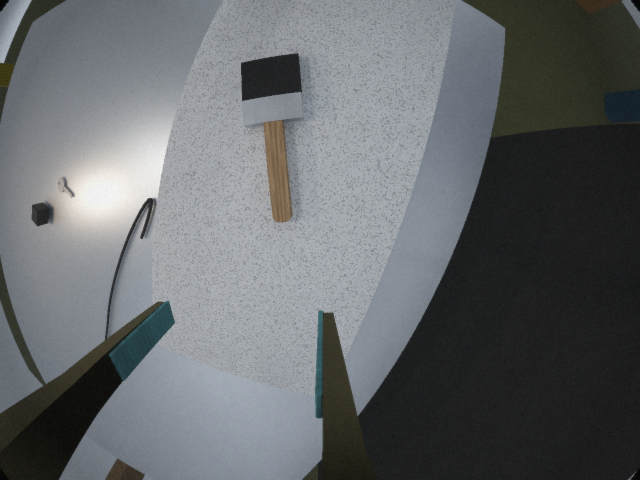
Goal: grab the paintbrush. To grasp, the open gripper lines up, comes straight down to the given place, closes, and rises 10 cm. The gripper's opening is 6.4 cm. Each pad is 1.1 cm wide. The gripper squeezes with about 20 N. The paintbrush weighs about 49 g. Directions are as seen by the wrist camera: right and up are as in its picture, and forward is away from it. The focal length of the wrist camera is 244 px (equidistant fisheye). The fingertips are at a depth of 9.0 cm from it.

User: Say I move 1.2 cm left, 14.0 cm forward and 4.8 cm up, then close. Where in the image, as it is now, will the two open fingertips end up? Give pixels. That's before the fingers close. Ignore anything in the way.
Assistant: (242, 223) and (307, 222)

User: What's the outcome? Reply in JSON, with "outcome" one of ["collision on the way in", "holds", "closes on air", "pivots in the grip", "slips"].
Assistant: {"outcome": "closes on air"}

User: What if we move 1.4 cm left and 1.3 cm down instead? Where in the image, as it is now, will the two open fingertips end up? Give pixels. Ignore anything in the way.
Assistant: (152, 334) and (282, 351)

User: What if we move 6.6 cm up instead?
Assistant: (173, 161) and (318, 150)

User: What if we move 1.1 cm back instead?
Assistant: (158, 318) and (318, 332)
